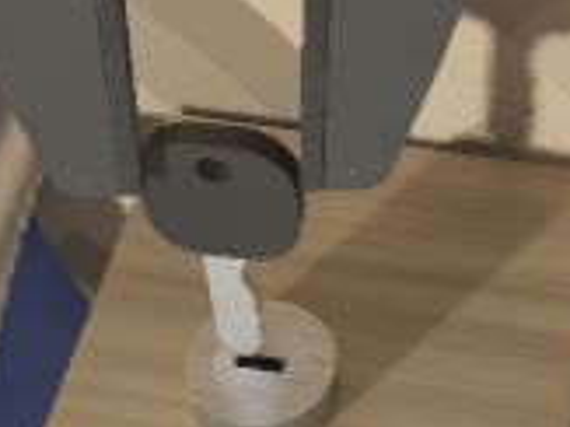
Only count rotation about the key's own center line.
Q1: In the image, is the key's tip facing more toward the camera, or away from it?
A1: away
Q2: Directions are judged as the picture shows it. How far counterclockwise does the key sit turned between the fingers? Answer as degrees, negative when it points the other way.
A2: -13
